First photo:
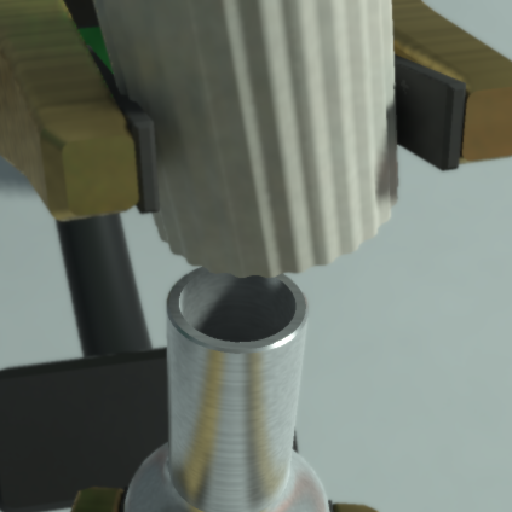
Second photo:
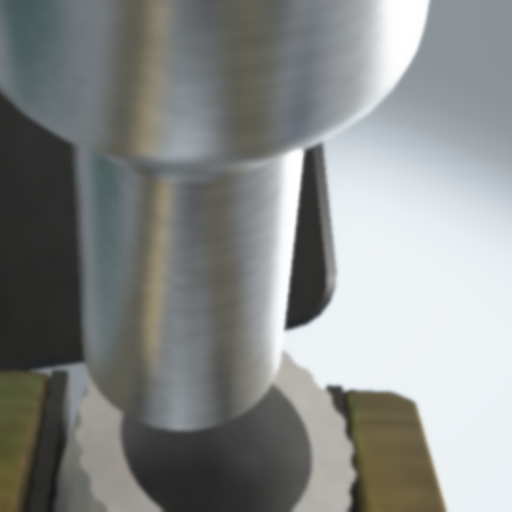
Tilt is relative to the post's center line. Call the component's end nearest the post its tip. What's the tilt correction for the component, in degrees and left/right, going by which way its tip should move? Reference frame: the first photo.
11° left
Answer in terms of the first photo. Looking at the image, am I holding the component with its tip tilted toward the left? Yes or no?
No
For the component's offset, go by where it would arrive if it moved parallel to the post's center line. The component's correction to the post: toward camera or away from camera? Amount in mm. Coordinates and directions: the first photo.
Toward camera, 0.8 mm.
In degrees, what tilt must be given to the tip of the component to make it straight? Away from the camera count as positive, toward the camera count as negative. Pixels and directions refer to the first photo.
-4°
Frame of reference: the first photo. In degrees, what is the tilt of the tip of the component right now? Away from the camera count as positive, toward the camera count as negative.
+4°
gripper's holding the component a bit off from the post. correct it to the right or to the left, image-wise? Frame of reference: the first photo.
to the left
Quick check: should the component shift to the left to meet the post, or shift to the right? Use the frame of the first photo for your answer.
It should shift to the left.
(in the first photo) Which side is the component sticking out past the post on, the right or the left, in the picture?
right
